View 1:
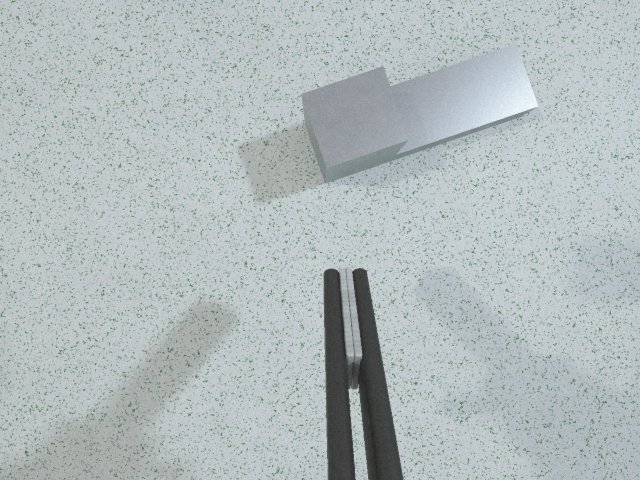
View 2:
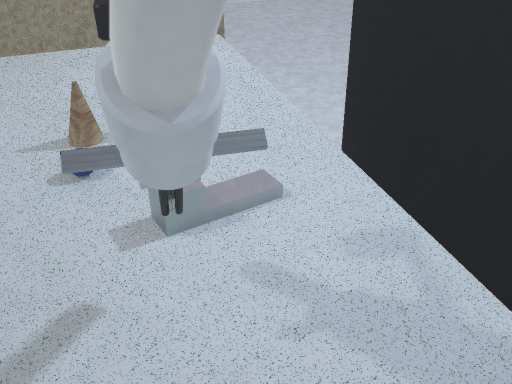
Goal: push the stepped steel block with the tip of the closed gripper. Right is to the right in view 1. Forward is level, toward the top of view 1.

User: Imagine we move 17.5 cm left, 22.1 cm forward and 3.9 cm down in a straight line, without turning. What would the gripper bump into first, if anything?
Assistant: Nothing
